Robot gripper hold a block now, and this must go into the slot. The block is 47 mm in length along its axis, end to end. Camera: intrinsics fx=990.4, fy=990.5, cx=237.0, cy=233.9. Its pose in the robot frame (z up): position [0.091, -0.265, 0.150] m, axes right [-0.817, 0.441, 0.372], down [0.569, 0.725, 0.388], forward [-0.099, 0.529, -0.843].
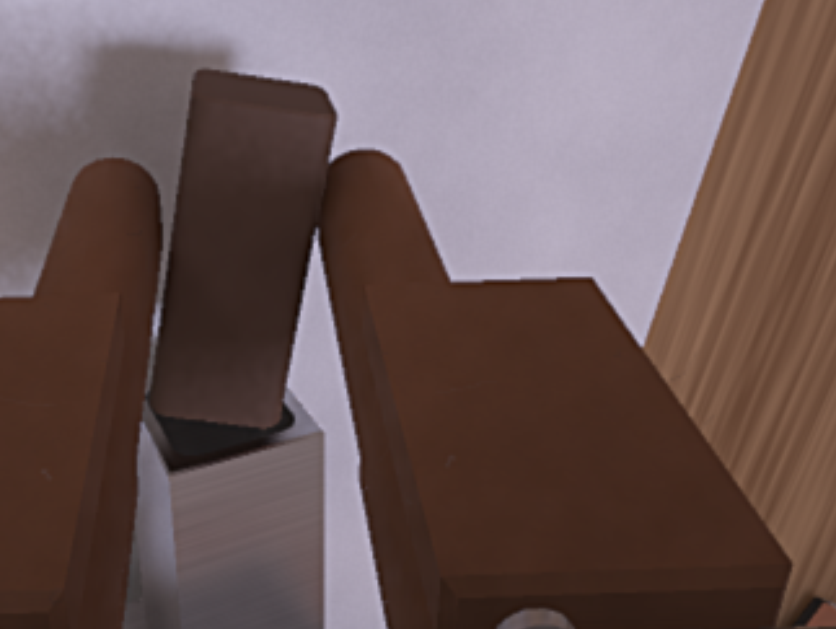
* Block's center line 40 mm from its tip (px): (255, 139)

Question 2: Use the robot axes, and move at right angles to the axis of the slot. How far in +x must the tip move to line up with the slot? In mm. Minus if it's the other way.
-2
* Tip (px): (214, 390)

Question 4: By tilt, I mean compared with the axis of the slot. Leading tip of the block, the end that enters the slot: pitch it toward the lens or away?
Away

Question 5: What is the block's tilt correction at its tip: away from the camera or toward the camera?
The tip needs 5° away from the camera.
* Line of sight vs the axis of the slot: 55°

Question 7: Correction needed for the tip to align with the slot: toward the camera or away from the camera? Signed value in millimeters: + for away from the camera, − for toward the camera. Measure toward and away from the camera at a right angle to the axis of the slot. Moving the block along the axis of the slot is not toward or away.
4

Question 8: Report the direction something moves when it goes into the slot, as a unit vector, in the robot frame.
[0.44, 0.90, 0.00]

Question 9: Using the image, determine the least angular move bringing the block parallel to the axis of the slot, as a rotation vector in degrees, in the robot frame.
[-1, 0, 12]
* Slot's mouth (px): (218, 407)
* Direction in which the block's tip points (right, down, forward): [-0.15, 0.93, 0.35]

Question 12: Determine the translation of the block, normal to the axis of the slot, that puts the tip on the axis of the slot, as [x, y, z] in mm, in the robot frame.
[-1.7, 0.8, -3.9]

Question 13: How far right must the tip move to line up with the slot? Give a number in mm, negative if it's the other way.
1
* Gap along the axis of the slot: 6 mm
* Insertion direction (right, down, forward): [0.04, 0.90, 0.43]
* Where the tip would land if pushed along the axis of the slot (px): (216, 423)

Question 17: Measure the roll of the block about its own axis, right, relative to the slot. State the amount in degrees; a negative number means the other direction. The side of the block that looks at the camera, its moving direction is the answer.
-21

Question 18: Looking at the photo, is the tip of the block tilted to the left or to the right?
To the left.

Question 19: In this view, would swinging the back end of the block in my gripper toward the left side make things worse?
No

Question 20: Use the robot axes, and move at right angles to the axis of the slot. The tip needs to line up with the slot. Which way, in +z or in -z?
-z
